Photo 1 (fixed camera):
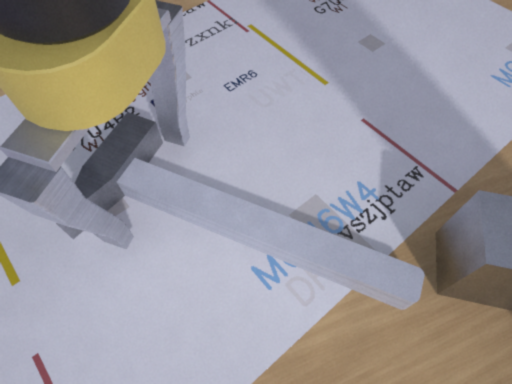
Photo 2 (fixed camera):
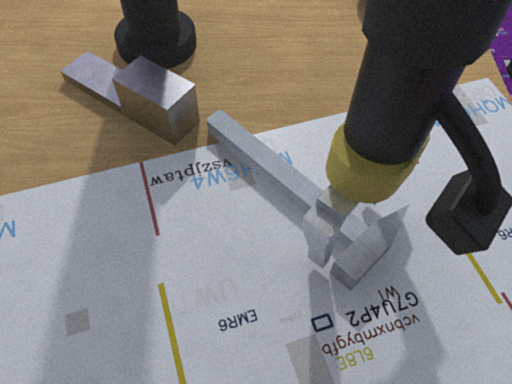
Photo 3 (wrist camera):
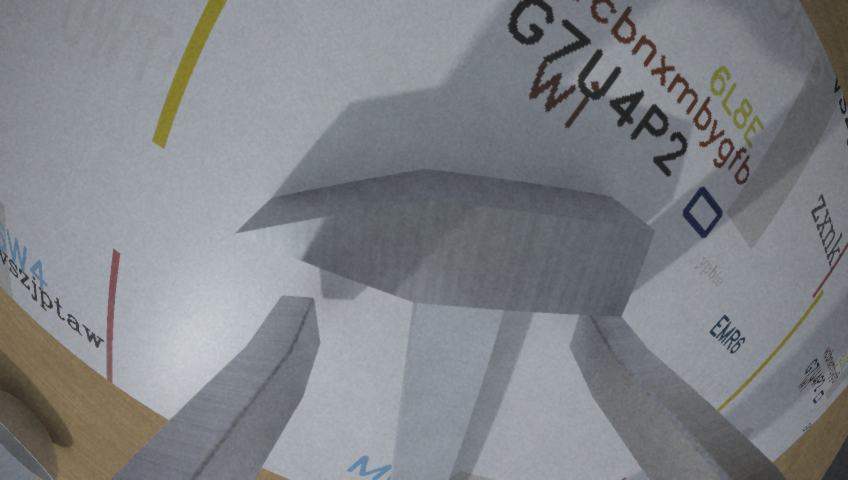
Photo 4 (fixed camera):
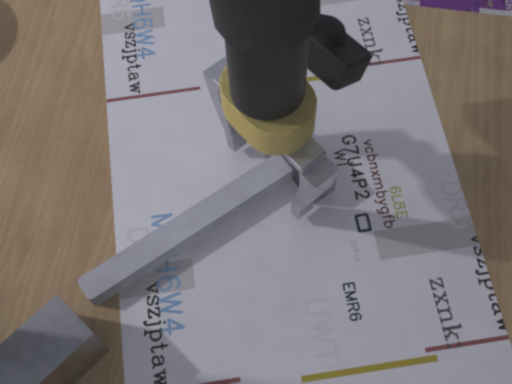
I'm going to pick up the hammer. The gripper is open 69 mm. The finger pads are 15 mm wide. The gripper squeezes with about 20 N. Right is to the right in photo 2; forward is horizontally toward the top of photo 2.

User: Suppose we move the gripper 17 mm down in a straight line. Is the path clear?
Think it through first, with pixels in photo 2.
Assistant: Path of the gripper's tip: (345, 226) to (341, 235)
Height above the table: 9 mm to -8 mm
After 10 mm, a finger hits the table at (321, 272).
Answer: No
